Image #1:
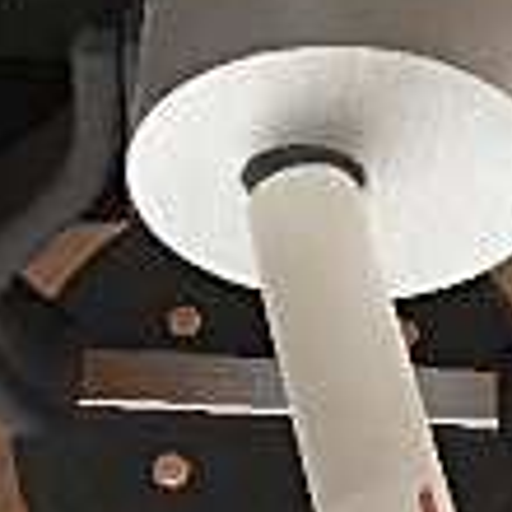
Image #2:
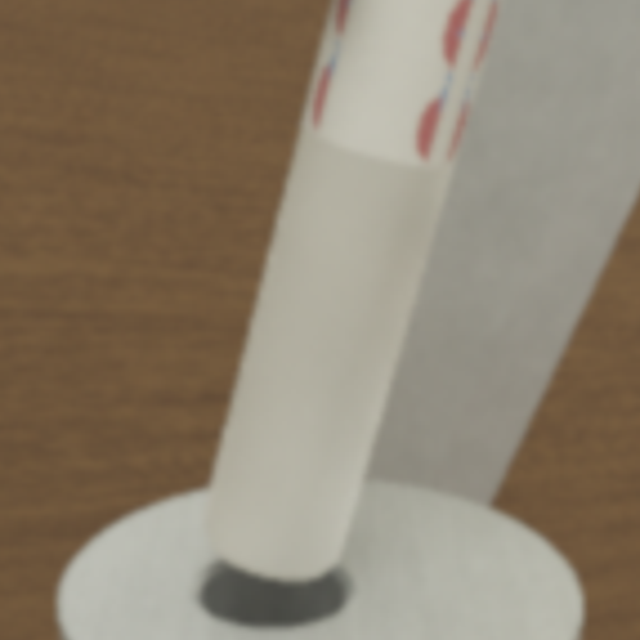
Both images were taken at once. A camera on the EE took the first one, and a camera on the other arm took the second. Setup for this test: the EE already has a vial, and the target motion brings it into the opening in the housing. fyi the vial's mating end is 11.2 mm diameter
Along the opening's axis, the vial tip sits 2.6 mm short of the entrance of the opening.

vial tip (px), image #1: [300, 197]
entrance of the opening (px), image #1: [303, 186]
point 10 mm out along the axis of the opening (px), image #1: [300, 273]
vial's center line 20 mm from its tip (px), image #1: [348, 377]
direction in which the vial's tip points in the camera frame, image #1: [-0.25, -0.80, 0.54]
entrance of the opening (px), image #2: [272, 587]
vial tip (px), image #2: [268, 547]
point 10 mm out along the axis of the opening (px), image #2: [272, 472]
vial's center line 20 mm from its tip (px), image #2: [332, 314]
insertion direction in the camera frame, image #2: [0.00, 0.92, 0.39]
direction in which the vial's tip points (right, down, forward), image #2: [-0.24, 0.90, 0.36]
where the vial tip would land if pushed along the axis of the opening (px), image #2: [269, 576]
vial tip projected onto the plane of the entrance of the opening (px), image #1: [301, 174]

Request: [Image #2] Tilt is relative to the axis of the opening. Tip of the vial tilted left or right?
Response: Left

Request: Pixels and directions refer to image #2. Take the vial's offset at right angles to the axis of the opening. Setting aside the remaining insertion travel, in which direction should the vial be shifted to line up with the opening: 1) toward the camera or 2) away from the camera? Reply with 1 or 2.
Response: 1

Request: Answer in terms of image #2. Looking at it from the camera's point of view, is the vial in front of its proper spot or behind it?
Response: behind
